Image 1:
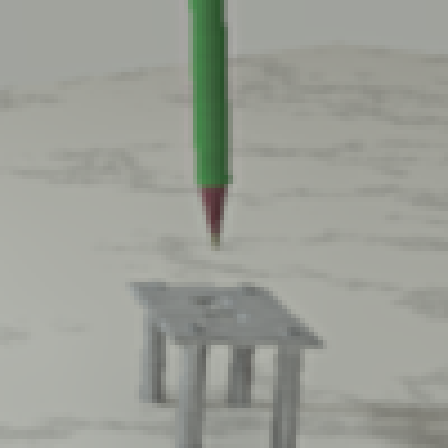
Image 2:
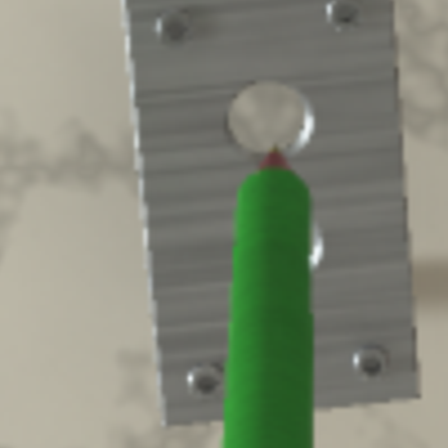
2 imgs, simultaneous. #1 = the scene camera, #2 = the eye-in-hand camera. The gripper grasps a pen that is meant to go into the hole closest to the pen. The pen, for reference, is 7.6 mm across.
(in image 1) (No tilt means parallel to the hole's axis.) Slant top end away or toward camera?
away
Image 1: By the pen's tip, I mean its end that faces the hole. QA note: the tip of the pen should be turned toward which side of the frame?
Left
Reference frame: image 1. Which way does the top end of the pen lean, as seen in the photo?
Left
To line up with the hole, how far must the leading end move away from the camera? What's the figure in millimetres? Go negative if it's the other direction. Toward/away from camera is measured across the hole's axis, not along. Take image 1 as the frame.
0
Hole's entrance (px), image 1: (213,301)
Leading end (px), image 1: (215,250)
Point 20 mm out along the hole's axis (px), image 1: (219,208)
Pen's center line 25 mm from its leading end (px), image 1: (211,135)
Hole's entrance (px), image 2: (267,120)
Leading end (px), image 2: (275,148)
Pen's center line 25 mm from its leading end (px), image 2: (273,242)
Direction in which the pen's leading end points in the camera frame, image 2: [-0.01, -0.28, 0.96]
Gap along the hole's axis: 11 mm
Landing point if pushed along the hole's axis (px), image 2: (266,118)
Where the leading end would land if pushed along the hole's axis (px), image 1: (212,300)
